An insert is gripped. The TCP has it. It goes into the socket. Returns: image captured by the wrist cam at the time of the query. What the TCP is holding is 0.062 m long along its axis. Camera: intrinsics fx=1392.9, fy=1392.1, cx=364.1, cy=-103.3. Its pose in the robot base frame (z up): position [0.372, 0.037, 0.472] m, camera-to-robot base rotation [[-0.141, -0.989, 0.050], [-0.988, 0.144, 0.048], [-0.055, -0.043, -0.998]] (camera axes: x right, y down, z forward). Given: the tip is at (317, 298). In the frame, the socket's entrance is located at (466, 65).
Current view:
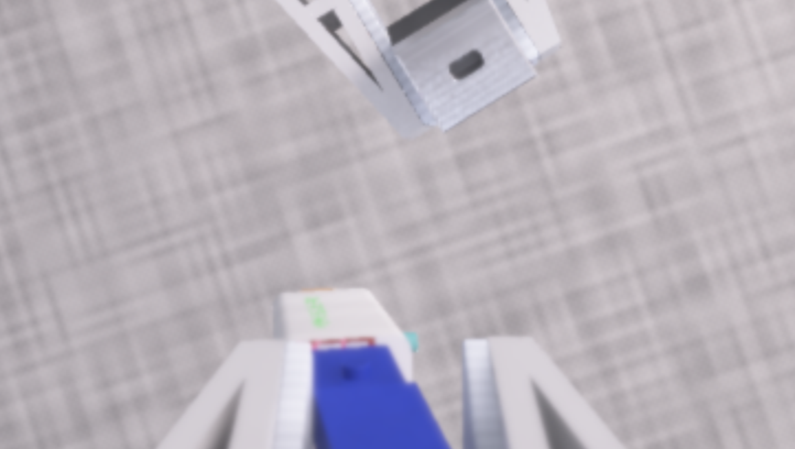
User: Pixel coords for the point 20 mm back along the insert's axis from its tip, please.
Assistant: (342, 365)

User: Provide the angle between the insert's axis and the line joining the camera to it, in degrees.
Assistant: 17°

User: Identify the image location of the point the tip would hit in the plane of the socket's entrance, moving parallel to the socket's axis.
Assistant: (316, 160)

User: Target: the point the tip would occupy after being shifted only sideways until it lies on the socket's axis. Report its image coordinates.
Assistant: (524, 167)

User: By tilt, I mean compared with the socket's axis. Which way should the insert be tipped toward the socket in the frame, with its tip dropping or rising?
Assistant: rising

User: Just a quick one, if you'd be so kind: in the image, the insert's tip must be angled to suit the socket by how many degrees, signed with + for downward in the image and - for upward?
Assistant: -4°

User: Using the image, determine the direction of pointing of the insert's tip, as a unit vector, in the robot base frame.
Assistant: [0.07, 0.19, -0.98]

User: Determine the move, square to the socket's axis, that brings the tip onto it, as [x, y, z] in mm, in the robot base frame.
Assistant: [10.1, -22.5, -0.4]

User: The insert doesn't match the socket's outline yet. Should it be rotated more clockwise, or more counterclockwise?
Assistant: It should be rotated more counterclockwise.

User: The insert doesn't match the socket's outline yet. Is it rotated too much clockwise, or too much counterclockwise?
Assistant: It's rotated too much clockwise.

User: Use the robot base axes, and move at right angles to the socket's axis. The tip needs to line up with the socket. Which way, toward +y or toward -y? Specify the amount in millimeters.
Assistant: -y, 22 mm

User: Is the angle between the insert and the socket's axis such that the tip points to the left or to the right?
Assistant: Left

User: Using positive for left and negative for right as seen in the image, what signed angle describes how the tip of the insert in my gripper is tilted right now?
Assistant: 6°

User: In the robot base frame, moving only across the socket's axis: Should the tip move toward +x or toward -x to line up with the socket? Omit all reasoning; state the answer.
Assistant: +x

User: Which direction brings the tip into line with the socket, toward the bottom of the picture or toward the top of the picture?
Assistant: Up

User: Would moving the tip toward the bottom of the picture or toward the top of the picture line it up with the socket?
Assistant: Up
